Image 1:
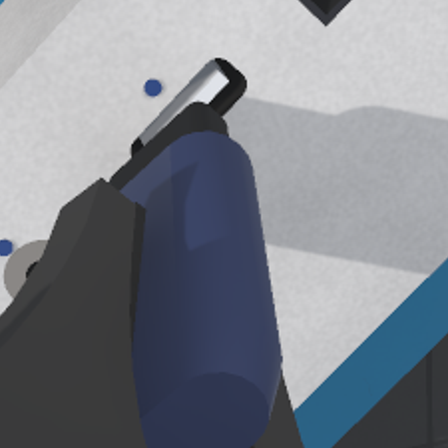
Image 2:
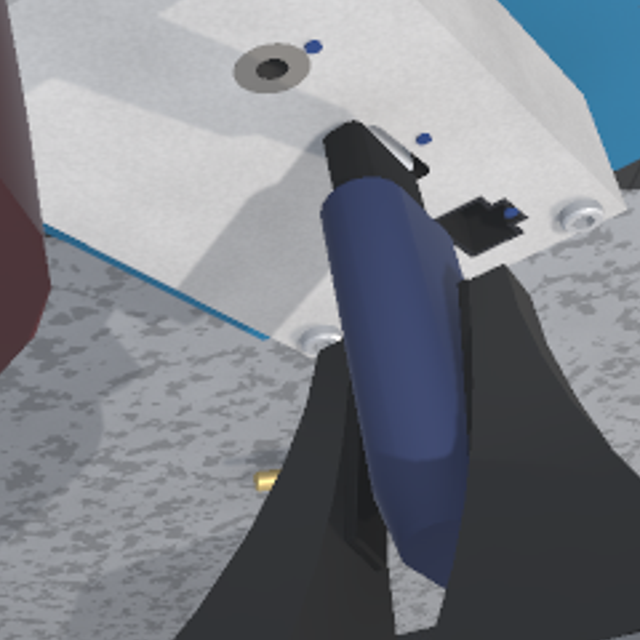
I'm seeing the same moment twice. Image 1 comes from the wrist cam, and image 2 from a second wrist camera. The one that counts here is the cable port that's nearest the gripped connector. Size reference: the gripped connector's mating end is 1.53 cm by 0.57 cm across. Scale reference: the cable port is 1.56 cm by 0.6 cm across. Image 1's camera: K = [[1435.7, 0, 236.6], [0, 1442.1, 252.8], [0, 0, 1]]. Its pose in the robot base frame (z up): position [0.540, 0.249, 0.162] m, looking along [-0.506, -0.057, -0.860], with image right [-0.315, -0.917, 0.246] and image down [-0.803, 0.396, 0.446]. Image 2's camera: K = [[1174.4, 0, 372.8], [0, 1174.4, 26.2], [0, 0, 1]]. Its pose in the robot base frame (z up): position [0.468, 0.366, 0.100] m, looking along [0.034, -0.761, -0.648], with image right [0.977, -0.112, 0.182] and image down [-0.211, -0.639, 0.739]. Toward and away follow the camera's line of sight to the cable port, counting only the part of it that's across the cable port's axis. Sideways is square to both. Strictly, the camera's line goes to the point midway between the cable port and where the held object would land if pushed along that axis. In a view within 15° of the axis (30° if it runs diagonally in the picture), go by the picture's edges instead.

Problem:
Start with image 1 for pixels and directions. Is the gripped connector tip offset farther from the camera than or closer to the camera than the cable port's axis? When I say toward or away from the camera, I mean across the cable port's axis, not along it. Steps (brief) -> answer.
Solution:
Image 1: tip at (167, 155), cable port at (188, 118)
Image 2: tip at (370, 160), cable port at (386, 157)
Let g be the gap along the axis, d the offset away from image 1's camera, and s the offset to the right in image 1
s ≈ -4.2 mm
In image 1 it looks 2.4 mm out along the axis: 0.42 g + 0.91 d + 0.03 s = 2.4
In image 2 it looks -0.1 mm out along the axis: 0.83 g + 0.05 d + 0.56 s = -0.1
Solving: g = 2.6 mm, d = 1.6 mm
Final answer: Farther

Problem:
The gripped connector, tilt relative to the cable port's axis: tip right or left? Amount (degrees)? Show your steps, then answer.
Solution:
Tip at (167, 155)
50 mm back along its center line: (178, 423)
If it were straight, that would be at (290, 390)
The difference has a component of 113.8 px left
At about 12.06 px/mm, that's 113.8 / 12.06 = 9.4 mm
Its tail end leans asin(9.4 / 50) = 11° that way, so its tip points right
Final answer: Right, 11 degrees

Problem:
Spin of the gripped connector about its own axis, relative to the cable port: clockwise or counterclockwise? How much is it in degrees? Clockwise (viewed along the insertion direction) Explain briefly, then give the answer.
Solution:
Across its tip, its midline runs from (120, 198) to (216, 111)
Matched to the cable port, that would run from (121, 199) to (215, 110)
So it's rolled about 0°
Final answer: 0 degrees

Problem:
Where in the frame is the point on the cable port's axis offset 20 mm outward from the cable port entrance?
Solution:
(231, 190)

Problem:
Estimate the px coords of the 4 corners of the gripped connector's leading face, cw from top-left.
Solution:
(102, 183), (197, 94), (233, 127), (138, 214)

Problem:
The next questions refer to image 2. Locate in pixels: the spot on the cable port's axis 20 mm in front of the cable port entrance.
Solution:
(417, 293)

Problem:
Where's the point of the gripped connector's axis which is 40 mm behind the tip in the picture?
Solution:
(439, 436)

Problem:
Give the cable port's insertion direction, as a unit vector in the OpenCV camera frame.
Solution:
[-0.18, -0.74, 0.65]

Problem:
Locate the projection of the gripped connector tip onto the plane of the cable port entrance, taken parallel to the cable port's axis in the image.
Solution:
(366, 143)

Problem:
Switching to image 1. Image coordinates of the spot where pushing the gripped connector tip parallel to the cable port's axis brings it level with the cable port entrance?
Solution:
(163, 147)
